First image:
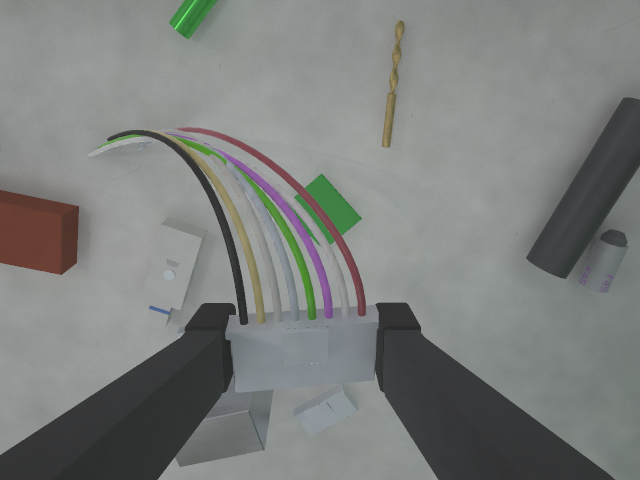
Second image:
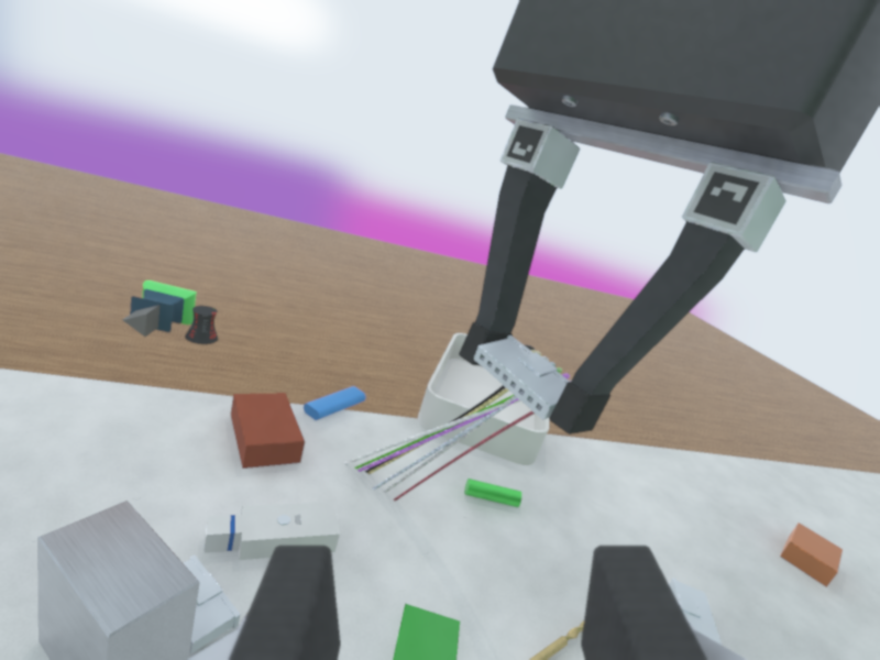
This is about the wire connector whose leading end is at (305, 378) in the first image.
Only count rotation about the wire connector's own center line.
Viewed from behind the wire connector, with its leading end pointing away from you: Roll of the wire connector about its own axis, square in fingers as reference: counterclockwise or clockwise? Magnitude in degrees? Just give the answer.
Counterclockwise, 7°

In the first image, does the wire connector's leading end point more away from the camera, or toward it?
Away

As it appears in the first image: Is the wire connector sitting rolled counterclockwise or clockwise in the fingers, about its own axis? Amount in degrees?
Counterclockwise, 7°

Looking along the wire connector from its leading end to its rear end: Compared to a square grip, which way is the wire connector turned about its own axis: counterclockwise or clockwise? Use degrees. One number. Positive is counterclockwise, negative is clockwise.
-7
